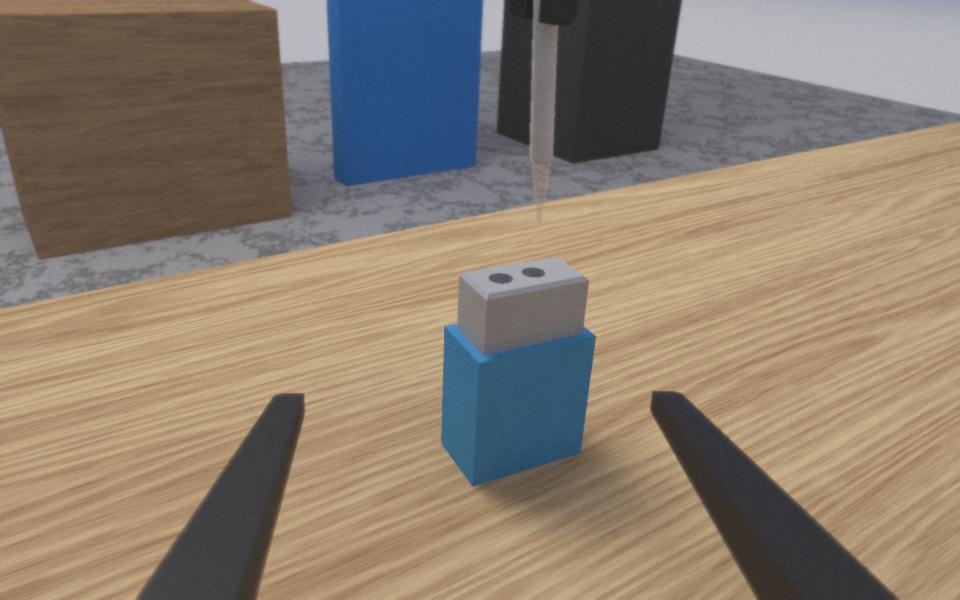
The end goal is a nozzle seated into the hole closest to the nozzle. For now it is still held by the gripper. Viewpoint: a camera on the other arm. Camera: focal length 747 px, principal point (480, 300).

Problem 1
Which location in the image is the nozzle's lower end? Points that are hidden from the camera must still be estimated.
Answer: (539, 222)
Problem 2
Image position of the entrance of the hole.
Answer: (533, 272)
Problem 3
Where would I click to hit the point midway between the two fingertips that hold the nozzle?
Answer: (541, 20)
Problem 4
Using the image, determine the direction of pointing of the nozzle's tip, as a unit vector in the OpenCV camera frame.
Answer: [0.01, 0.88, 0.48]
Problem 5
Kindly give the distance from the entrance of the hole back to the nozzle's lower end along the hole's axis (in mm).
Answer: 17.6 mm
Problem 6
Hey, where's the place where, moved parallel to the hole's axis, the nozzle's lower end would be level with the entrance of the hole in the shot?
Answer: (534, 276)
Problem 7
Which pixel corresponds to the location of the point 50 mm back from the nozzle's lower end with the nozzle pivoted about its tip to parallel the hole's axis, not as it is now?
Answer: (554, 46)
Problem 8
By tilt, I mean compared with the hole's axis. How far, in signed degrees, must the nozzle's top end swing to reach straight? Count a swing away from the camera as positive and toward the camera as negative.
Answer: +2°
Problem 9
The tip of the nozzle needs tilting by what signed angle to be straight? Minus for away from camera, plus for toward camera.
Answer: +2°
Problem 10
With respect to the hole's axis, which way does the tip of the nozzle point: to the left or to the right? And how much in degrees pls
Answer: right, 3°
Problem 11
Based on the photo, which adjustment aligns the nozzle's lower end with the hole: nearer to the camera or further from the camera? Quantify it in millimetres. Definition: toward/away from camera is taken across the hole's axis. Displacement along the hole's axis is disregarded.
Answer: further, 2.9 mm
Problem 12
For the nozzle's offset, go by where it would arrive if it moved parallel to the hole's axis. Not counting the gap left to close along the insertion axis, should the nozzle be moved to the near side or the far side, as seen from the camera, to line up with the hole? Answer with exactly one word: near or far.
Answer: far
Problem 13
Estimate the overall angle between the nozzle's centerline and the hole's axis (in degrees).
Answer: 4°
